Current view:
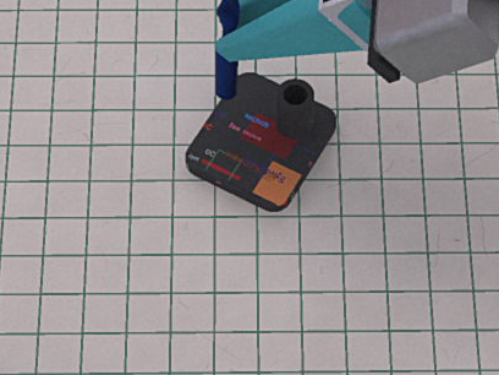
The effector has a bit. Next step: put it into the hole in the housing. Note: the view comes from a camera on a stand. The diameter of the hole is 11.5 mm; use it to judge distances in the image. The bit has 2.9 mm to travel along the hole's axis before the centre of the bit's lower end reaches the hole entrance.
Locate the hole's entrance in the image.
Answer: [295, 94]
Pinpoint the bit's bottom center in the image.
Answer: [226, 92]
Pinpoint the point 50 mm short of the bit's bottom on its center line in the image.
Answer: [227, 21]
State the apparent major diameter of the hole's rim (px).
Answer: 24 px
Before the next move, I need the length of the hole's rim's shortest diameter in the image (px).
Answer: 20 px
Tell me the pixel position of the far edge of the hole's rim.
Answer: [295, 84]
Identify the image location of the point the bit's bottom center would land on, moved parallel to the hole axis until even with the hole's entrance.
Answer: [226, 95]
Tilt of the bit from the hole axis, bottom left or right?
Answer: left
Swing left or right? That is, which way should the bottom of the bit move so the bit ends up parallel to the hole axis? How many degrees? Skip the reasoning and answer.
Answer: right, 2 degrees
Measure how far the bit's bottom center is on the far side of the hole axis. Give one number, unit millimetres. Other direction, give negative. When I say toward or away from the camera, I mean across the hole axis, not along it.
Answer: -0.7
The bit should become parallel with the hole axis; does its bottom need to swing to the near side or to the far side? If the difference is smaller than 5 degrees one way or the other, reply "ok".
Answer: ok
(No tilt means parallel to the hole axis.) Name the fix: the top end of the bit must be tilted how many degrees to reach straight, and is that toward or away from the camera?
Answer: 3 degrees toward the camera
